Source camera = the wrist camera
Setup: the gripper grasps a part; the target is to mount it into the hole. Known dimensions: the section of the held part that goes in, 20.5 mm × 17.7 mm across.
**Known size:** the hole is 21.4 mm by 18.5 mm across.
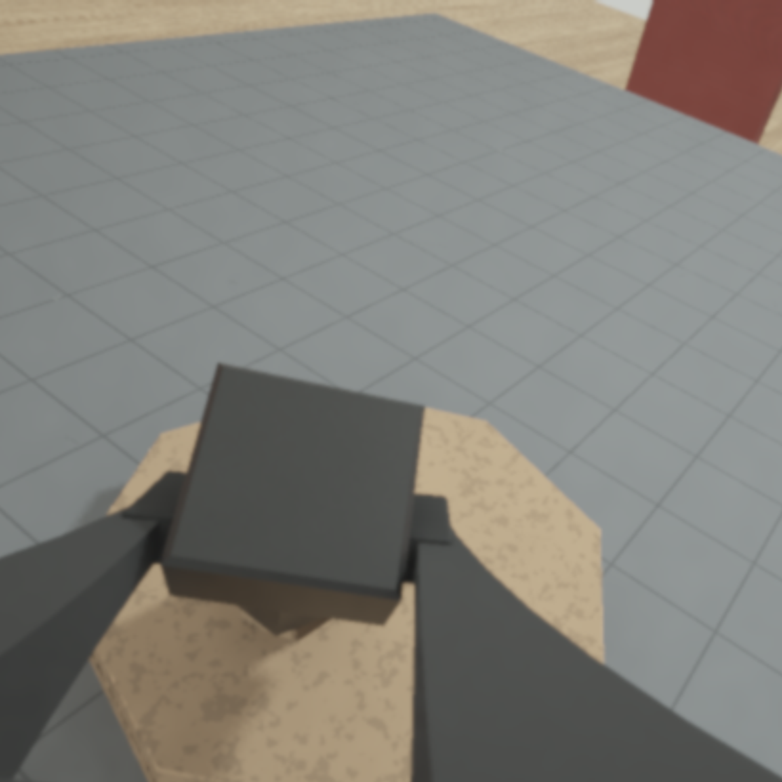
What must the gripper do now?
Swing the part's rear end 2° left and 21° away from the camera, pivoting on its tip. Roll it 16° counterclockwise, as seen from its rear end. Shift the part 1.0 mm right and 1.0 mm away from the camera. Then slide it straight in.
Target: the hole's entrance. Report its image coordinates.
(291, 593)
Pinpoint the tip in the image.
(286, 582)
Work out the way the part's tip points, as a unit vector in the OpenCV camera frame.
[-0.28, 0.43, 0.86]
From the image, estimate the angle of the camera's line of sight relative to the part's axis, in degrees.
17
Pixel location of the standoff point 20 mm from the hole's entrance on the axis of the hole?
(294, 523)
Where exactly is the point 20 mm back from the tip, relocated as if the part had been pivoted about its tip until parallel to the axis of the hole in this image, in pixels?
(289, 509)
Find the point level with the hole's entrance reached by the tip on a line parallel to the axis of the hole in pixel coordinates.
(285, 598)
